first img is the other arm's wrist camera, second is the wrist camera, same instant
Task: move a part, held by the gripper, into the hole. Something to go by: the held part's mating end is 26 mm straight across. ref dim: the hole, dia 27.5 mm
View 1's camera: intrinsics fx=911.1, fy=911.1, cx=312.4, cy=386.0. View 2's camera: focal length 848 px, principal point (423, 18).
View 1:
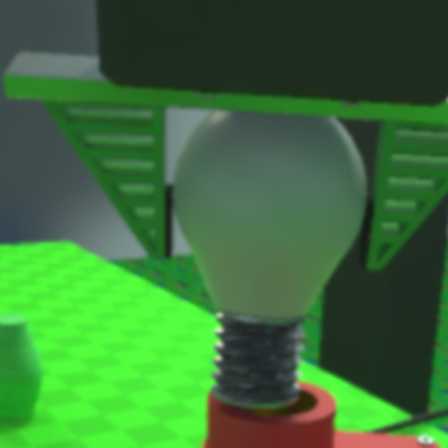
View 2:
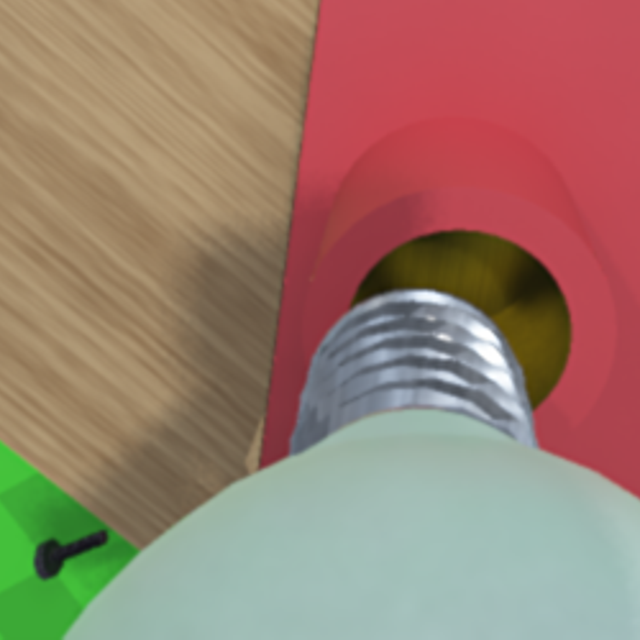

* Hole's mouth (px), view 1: (272, 398)
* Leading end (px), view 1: (254, 396)
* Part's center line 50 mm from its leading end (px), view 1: (267, 220)
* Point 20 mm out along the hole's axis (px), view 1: (275, 333)
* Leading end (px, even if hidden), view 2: (413, 386)
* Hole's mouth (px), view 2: (458, 335)
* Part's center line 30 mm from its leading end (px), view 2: (417, 581)
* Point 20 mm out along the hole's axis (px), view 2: (465, 447)
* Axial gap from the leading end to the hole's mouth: 3 mm
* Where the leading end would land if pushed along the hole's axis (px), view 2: (414, 373)
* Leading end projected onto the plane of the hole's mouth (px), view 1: (254, 404)

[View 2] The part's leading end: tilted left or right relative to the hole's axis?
Left

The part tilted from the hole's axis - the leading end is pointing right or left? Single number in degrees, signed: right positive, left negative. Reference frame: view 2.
-1.8

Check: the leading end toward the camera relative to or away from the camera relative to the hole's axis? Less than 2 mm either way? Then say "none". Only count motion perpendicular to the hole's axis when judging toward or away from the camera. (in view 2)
Away

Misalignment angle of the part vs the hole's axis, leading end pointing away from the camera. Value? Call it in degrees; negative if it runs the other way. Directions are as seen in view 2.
3.6

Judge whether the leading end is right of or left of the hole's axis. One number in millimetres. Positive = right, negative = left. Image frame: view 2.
-6

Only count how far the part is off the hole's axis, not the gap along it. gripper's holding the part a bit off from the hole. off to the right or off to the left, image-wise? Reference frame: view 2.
to the left
